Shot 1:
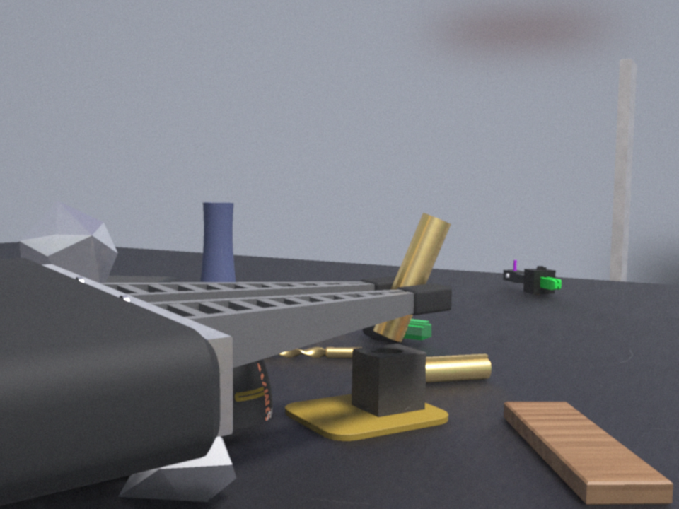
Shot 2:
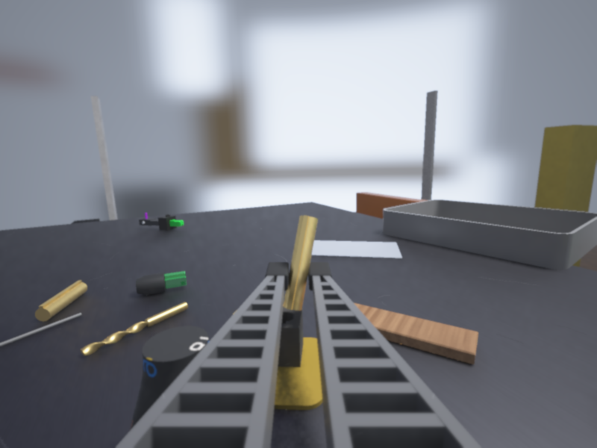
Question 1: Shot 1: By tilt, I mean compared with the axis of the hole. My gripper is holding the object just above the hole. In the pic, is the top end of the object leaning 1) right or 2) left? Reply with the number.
1
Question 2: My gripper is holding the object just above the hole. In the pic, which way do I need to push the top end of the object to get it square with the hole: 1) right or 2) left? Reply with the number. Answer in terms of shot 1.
2
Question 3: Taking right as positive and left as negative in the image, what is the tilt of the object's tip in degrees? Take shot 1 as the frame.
-21.3°
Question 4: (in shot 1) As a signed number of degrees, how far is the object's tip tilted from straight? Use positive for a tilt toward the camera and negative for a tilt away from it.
+2.2°
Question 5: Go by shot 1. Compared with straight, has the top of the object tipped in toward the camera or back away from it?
It has tipped 2.2 degrees back away from the camera.
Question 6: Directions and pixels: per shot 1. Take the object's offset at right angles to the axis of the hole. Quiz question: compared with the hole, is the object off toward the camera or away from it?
Toward it
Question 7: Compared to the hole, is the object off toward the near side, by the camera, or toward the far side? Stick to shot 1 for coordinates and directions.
Toward the near side, 5.9 mm.
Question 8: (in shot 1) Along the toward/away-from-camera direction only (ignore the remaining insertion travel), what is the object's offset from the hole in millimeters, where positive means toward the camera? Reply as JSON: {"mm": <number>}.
{"mm": 5.9}
